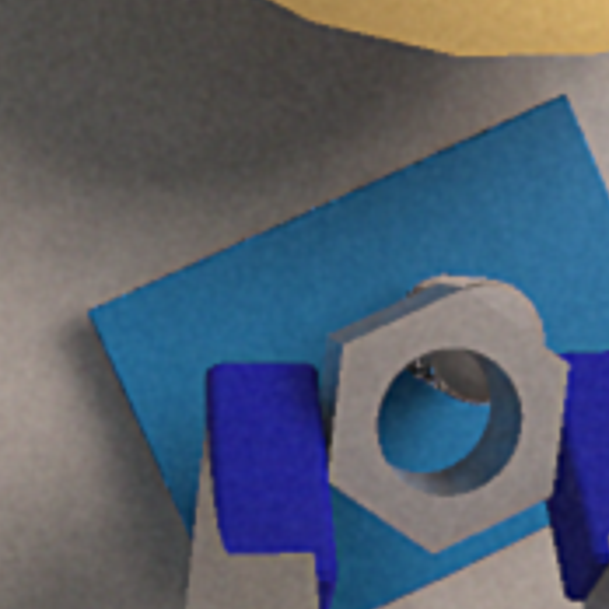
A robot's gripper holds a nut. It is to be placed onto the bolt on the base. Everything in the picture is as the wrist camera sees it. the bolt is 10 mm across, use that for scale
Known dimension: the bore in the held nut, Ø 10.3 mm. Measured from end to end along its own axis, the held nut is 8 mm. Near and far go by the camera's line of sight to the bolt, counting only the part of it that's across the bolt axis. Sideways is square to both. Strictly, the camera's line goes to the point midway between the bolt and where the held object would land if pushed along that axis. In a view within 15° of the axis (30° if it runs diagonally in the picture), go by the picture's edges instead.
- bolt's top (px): x=487, y=343
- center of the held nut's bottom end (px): x=424, y=405
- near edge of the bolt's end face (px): x=433, y=318
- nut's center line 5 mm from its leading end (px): x=439, y=415
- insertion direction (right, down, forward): [0.01, 0.03, 1.00]
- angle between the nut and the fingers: 48°
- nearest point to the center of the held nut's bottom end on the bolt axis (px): x=495, y=346
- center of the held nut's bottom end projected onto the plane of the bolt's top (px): x=417, y=401
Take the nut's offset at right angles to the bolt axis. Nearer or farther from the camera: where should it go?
farther
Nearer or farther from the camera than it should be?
nearer
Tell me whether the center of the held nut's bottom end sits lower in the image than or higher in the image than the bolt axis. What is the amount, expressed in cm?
lower, 0.63 cm
